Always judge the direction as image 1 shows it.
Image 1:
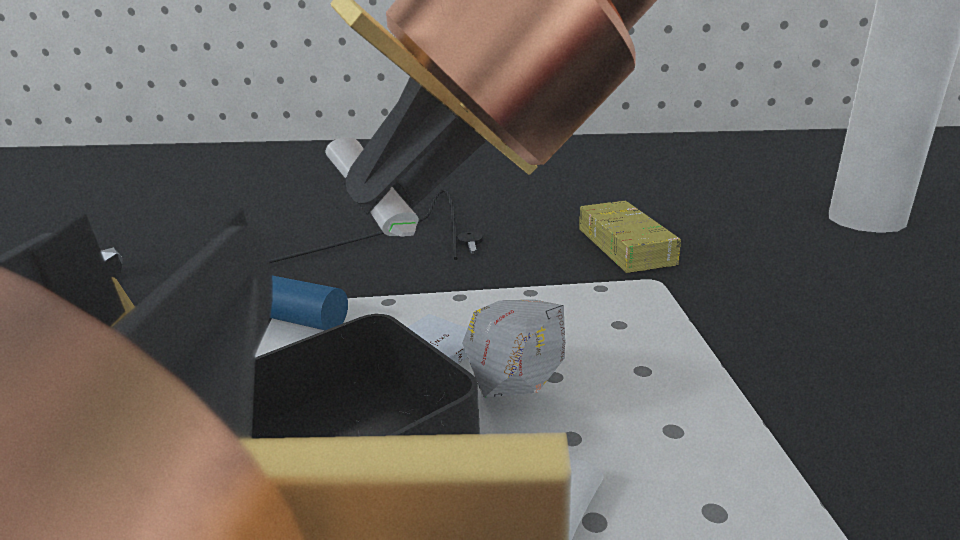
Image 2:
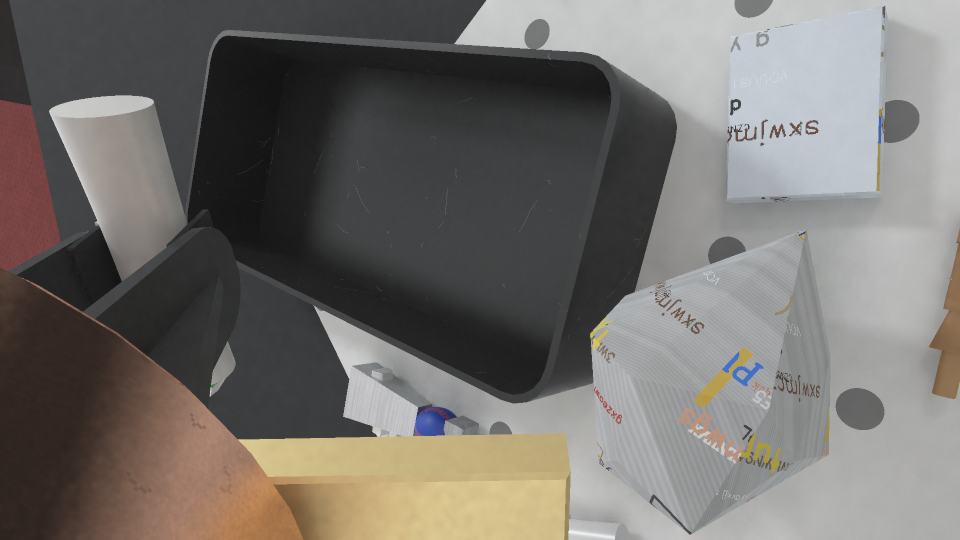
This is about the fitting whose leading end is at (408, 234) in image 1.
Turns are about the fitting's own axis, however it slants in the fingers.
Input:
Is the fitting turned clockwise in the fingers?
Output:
no
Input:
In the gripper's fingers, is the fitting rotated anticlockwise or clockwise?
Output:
anticlockwise
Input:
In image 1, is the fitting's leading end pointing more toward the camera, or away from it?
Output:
toward
